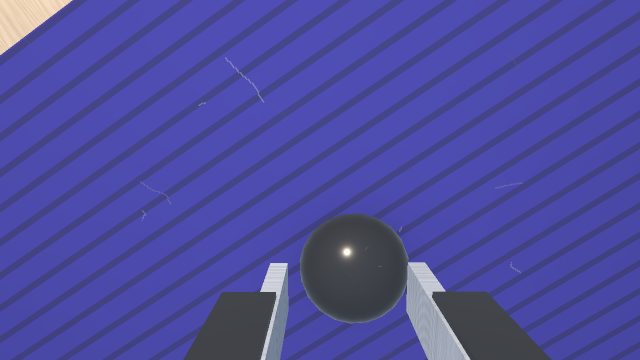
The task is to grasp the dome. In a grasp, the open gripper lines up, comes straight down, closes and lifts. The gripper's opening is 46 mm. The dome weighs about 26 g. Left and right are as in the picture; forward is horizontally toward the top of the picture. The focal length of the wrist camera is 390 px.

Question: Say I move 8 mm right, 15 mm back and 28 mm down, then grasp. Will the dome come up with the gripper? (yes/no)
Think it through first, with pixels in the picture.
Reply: Open fingertips: [311, 290] and [409, 290]
Their height above the table: 19 mm
Way in: clear.
The fingers overlap it by 9 mm from their tips.
They meet a corner or a slope.
That's too steep for friction to hold.
Answer: no

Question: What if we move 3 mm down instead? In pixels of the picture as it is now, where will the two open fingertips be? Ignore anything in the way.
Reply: [289, 282] and [404, 282]
